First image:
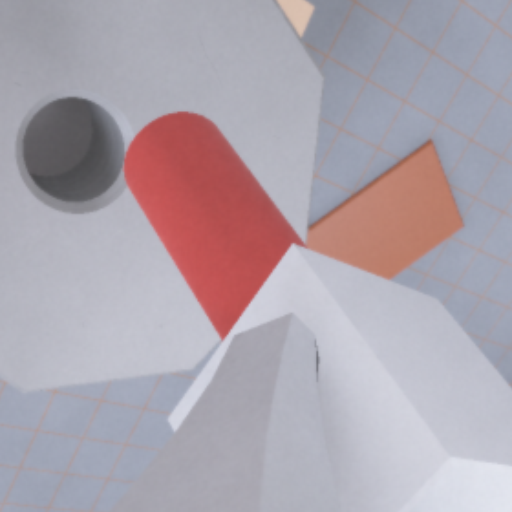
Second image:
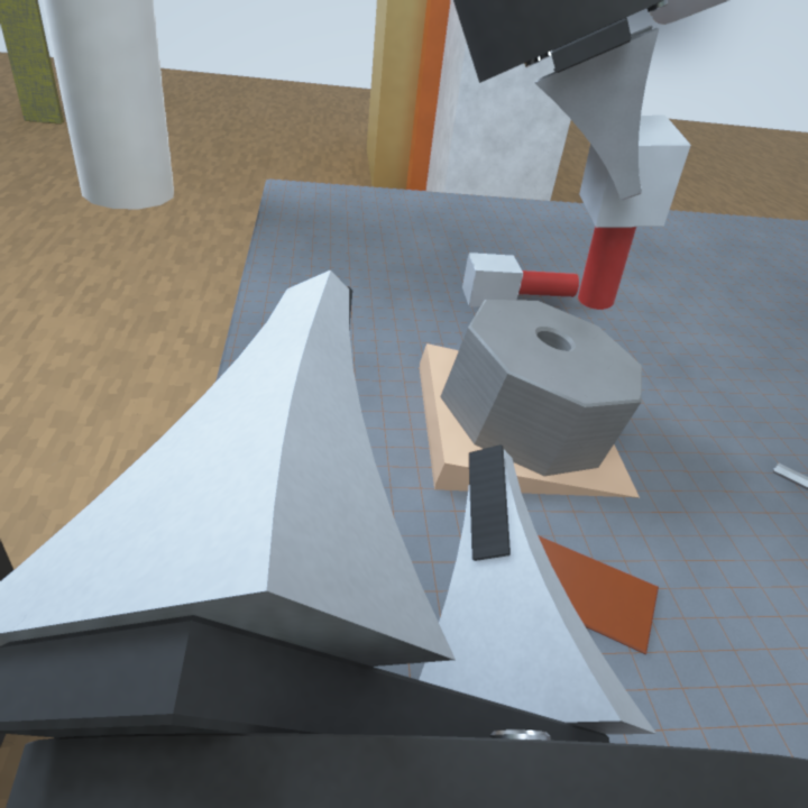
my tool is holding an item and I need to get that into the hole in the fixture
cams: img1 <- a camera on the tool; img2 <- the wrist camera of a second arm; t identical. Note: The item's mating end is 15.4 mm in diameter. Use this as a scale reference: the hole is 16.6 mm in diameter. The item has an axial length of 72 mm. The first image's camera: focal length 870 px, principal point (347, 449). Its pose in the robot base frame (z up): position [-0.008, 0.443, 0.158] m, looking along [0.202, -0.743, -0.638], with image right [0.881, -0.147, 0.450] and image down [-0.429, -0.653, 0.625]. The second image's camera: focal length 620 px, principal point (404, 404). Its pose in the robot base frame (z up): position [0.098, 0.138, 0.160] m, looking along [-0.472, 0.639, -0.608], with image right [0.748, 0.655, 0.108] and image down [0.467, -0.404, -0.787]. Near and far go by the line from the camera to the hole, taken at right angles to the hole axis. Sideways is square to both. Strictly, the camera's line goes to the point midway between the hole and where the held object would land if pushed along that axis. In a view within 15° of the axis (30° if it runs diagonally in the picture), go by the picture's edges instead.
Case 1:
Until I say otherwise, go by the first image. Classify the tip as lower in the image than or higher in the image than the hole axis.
higher
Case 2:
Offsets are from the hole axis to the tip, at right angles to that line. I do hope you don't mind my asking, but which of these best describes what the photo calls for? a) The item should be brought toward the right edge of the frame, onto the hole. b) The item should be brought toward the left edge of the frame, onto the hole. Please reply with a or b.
b
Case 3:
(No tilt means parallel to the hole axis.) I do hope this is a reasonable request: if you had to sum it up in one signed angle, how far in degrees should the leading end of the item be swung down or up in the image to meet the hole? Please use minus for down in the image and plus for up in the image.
-18°
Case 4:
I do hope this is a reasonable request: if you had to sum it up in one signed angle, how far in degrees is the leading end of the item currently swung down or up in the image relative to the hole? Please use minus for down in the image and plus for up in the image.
+18°
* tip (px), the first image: (176, 162)
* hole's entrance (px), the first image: (78, 153)
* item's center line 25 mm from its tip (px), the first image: (249, 270)
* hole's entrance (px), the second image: (555, 338)
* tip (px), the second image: (596, 298)
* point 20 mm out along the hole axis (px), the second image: (574, 300)
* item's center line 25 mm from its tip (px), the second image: (609, 247)
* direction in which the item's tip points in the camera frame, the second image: [0.00, 0.70, 0.71]
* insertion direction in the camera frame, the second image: [-0.28, 0.77, 0.58]
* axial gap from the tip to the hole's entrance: 24.7 mm
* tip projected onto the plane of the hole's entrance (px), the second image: (571, 346)
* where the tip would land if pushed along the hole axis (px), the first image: (115, 123)
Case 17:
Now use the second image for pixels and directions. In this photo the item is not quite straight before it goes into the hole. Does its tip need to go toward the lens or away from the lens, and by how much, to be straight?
Toward the lens, 14°
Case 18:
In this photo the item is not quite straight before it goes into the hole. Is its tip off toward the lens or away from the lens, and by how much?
Away from the lens, 14°
